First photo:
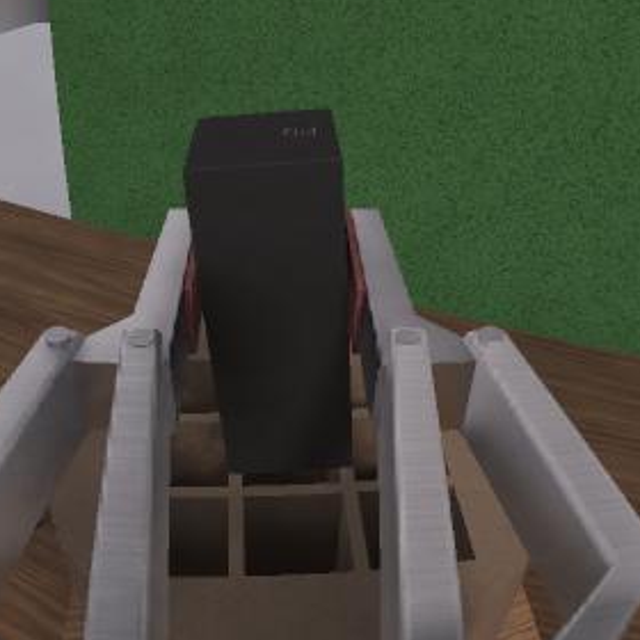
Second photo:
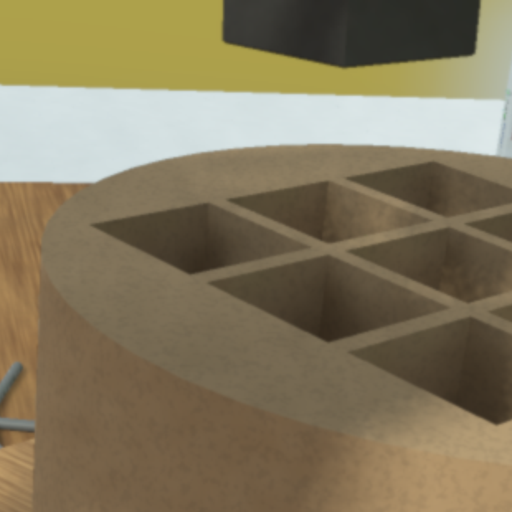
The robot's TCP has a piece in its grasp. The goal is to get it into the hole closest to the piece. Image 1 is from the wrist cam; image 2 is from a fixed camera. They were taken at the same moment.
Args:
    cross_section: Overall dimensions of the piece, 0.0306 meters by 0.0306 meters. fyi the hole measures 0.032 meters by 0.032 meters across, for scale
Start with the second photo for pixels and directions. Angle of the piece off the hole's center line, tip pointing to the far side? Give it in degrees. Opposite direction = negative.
-3.2

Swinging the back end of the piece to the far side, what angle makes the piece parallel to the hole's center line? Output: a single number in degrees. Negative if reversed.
-3.2

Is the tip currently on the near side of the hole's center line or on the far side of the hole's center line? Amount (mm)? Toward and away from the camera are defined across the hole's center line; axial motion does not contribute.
far side, 1.4 mm

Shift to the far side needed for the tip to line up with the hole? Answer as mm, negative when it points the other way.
-1.4

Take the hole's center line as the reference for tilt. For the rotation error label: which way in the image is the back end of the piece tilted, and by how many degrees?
Left, 3.0°

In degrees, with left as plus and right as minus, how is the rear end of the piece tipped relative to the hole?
+3.0°

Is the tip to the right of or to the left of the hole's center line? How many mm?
left, 1.9 mm

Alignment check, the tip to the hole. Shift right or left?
right
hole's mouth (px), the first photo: [296, 533]
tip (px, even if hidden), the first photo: [290, 431]
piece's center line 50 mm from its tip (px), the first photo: [275, 271]
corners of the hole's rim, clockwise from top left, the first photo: [242, 496], [342, 492], [354, 571], [244, 576]
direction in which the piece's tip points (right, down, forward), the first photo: [0.08, 0.91, 0.41]
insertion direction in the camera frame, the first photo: [0.00, 0.91, 0.41]
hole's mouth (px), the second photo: [328, 295]
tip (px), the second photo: [347, 49]
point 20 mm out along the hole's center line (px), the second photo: [341, 190]
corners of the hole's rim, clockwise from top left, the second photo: [205, 282], [328, 254], [451, 308], [328, 342]
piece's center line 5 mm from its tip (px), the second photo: [349, 19]
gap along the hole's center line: 44.3 mm
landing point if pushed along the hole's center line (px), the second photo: [318, 291]
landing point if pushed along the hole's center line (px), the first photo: [288, 534]
